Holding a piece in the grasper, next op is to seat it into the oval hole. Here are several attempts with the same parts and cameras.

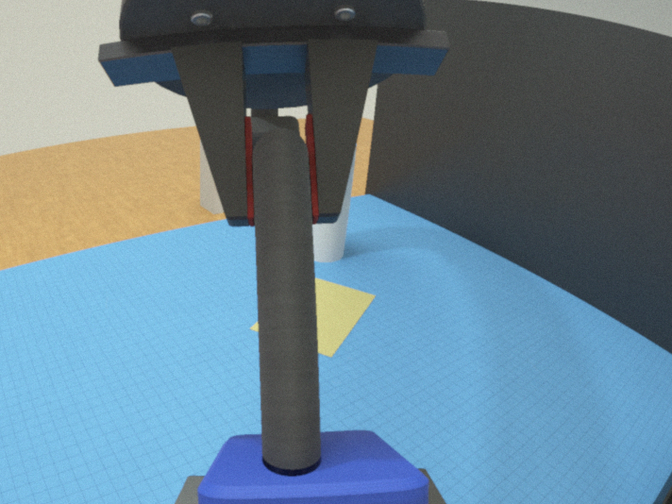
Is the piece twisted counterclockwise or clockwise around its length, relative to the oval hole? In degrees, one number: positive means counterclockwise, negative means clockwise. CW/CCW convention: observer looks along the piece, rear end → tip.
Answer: 0
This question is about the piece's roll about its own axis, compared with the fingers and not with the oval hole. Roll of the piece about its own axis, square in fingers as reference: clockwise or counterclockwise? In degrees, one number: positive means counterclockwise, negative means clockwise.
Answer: 0
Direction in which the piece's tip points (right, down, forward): [0.03, 1.00, -0.07]

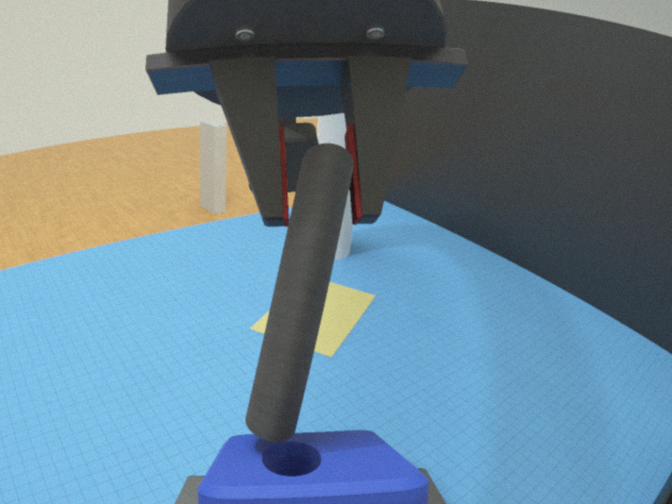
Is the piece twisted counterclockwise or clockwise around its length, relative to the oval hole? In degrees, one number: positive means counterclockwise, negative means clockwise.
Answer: 0
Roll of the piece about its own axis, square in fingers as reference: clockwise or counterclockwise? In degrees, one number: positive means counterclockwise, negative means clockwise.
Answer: -1
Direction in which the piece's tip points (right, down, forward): [-0.22, 0.98, 0.03]

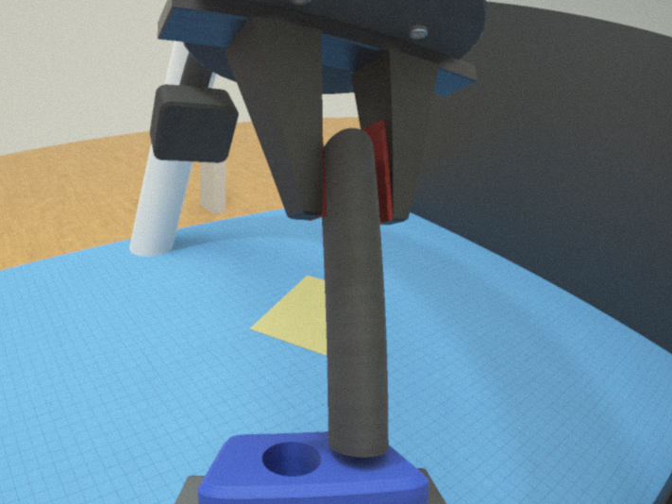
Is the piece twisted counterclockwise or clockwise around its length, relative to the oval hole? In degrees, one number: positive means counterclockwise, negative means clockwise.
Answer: -2
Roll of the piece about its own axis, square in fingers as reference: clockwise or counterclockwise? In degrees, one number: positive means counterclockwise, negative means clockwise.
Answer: -27
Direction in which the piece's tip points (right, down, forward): [0.02, 0.99, -0.12]

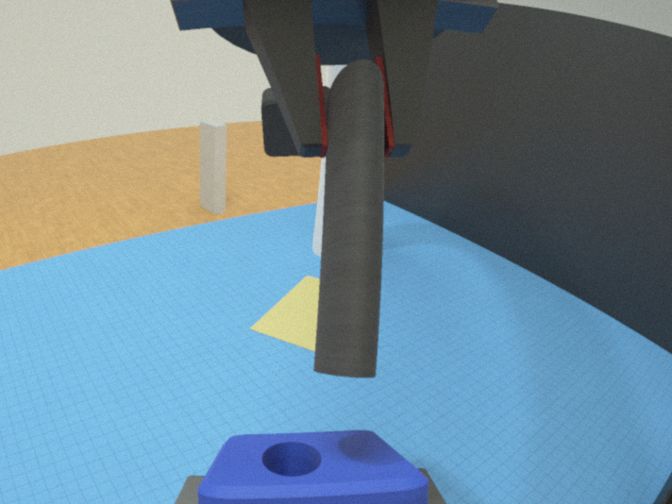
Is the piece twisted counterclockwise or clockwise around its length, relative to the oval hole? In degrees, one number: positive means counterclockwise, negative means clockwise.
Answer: 0
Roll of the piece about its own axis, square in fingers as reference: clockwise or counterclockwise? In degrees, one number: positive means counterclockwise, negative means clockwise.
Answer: 0
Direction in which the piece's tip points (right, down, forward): [-0.07, 1.00, -0.06]

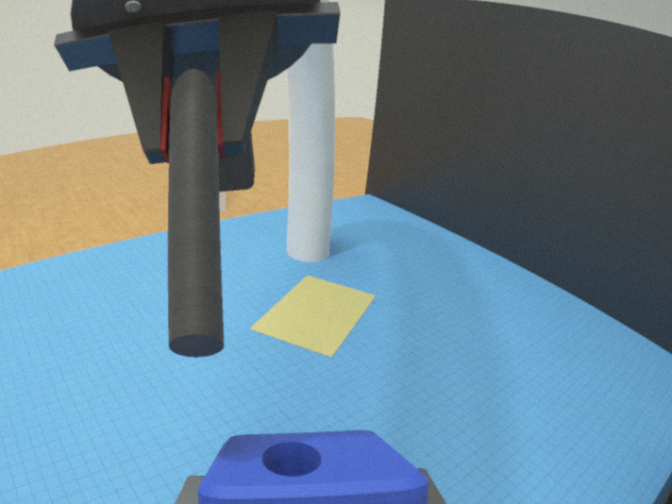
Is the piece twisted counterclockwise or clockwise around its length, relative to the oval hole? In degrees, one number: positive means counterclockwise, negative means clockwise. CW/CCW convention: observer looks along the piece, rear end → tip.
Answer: 8
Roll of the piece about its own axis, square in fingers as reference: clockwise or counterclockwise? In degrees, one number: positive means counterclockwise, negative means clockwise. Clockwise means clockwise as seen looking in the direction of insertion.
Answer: 8
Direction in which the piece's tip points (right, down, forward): [0.05, 0.98, -0.21]

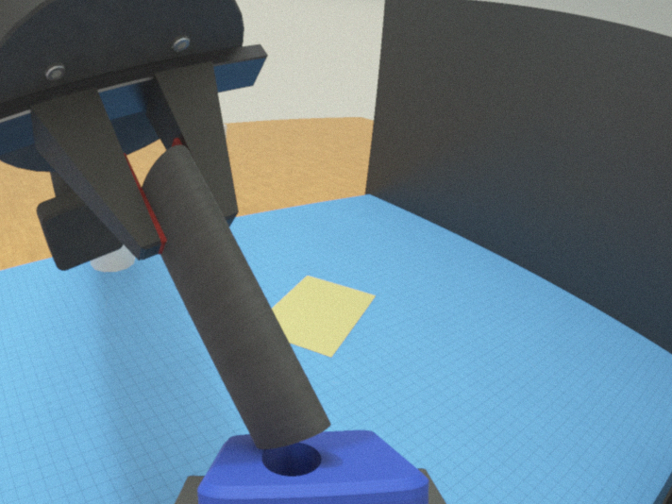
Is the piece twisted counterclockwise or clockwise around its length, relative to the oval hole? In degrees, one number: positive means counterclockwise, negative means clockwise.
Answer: 23
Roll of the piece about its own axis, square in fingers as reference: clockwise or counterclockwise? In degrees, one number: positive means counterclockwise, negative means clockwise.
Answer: 0
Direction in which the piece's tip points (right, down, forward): [0.46, 0.88, -0.11]

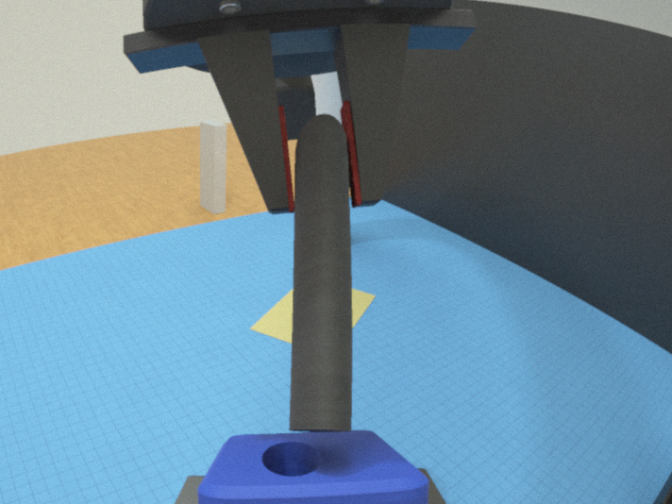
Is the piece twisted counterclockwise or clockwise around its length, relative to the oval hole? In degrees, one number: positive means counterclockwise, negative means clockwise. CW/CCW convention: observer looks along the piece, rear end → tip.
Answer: -1
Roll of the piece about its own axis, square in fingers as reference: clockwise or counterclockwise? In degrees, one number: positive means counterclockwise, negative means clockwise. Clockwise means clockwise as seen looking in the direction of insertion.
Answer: 1
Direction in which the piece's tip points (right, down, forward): [-0.04, 0.97, -0.24]

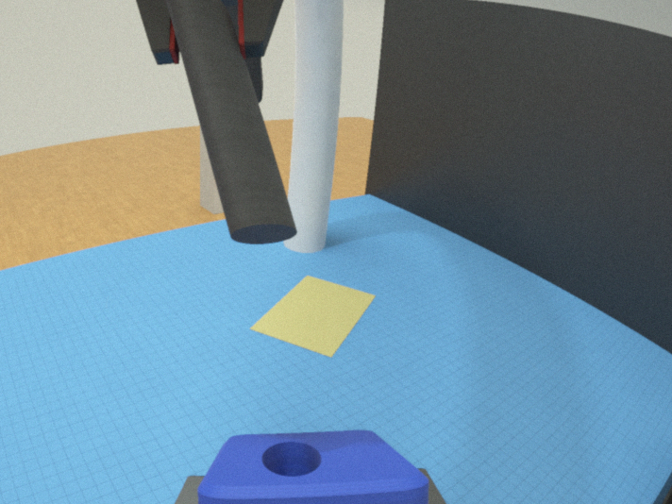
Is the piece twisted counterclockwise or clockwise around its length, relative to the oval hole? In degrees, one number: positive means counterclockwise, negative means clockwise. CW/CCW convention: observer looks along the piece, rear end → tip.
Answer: -17
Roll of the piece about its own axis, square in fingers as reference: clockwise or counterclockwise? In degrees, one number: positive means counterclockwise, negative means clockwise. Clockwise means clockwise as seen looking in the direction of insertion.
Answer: -16
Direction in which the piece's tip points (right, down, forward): [0.26, 0.96, -0.01]
